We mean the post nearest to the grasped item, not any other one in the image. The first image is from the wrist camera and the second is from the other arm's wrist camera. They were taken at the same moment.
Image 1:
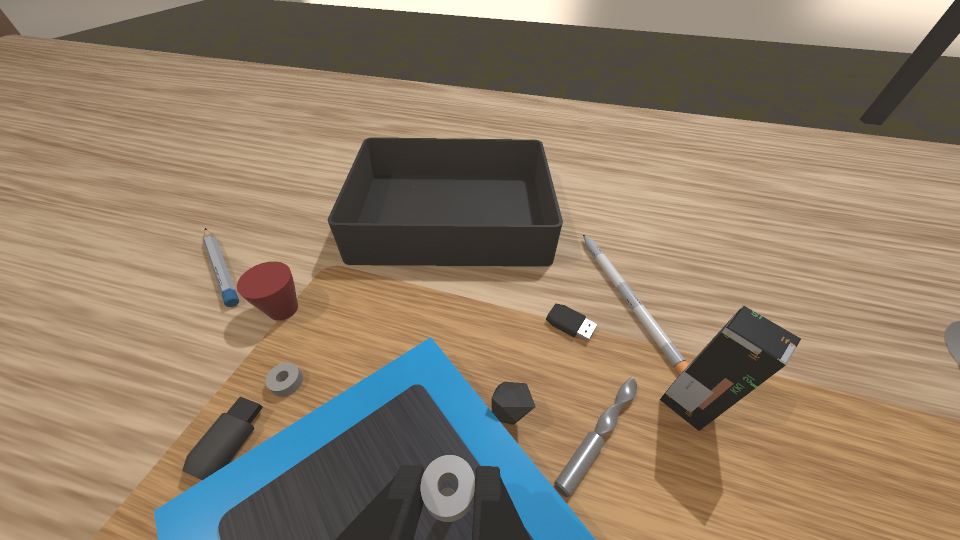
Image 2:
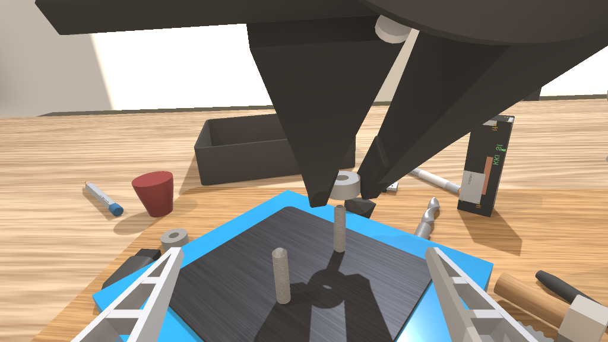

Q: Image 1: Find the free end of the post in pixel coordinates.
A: (447, 496)
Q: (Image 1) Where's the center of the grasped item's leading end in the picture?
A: (449, 490)
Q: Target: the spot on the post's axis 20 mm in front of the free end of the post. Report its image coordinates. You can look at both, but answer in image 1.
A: (444, 482)
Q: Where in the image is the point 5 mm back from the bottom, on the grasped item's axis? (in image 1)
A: (448, 486)
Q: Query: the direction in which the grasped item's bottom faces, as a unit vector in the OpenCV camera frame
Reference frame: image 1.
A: [0.01, 0.71, 0.70]
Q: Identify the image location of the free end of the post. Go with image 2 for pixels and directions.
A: (339, 206)
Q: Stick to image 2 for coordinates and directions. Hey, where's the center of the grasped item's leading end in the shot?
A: (342, 192)
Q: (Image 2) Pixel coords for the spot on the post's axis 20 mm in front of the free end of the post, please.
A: (339, 170)
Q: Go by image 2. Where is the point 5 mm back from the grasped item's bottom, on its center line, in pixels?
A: (341, 183)
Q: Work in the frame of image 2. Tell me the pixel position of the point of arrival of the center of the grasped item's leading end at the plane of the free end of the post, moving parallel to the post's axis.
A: (342, 206)
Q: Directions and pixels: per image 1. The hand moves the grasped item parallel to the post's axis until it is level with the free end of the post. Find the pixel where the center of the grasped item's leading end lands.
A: (450, 495)
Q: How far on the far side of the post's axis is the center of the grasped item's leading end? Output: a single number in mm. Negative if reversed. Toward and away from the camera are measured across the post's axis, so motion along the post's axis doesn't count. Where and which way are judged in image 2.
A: 0.5
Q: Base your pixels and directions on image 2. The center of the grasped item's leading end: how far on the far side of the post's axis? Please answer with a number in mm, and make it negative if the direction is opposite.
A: 0.5
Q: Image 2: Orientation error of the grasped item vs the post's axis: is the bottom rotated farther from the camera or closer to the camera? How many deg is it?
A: Closer, 2°
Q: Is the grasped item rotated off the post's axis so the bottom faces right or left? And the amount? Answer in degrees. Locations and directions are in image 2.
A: Right, 2°
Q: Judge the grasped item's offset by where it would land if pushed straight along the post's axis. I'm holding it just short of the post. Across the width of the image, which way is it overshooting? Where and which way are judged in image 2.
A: To the right.
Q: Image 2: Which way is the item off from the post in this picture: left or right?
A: right
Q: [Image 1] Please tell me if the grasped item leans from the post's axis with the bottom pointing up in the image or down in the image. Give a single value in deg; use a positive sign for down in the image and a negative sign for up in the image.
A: 2
